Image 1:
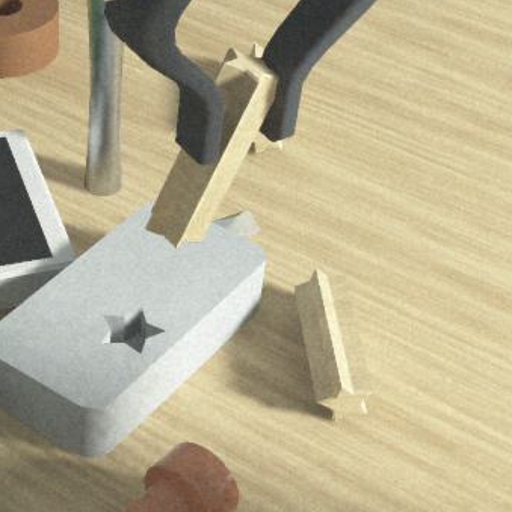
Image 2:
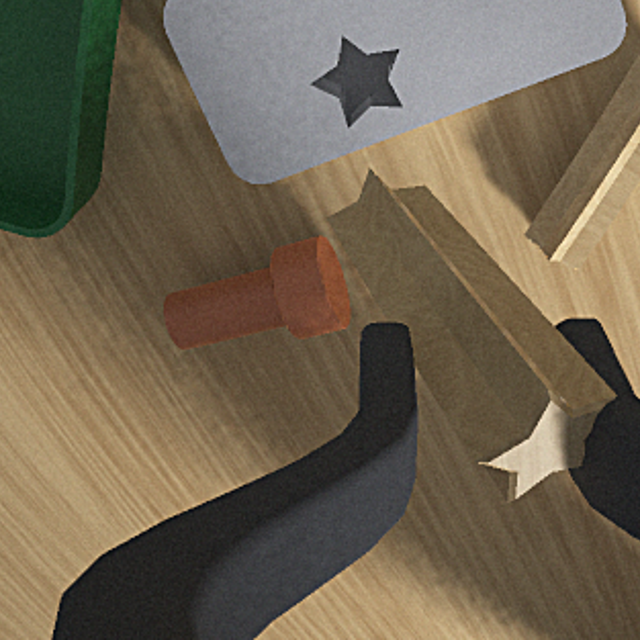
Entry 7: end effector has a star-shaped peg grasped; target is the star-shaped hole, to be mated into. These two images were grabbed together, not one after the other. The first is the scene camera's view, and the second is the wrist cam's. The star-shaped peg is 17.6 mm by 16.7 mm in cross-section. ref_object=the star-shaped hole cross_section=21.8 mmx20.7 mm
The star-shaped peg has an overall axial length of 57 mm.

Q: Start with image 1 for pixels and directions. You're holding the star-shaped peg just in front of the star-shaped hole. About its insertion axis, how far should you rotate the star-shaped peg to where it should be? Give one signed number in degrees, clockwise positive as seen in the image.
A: -11°
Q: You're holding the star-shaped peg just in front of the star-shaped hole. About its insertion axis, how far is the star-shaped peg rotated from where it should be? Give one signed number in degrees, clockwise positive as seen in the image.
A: +11°
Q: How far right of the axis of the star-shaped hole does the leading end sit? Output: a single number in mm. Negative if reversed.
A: 10
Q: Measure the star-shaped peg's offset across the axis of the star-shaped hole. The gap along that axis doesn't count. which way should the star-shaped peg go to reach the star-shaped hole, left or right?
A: left
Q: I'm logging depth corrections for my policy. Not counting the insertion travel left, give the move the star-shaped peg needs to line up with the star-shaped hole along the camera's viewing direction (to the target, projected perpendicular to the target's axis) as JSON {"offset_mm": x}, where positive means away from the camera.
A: {"offset_mm": 7}
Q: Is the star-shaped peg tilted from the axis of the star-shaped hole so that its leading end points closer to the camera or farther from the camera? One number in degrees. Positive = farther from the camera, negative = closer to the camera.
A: -8
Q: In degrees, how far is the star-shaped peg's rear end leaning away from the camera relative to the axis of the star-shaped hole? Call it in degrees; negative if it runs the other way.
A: 8
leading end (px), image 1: (170, 231)
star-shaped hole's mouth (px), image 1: (130, 329)
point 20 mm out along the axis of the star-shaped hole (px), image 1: (132, 283)
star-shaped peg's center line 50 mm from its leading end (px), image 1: (242, 85)
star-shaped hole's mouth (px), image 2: (360, 81)
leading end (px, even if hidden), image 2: (377, 214)
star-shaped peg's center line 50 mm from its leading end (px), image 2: (523, 411)
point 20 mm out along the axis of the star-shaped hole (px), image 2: (355, 104)
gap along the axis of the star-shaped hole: 47 mm
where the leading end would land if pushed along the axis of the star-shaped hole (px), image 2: (381, 130)
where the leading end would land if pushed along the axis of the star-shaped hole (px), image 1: (162, 346)
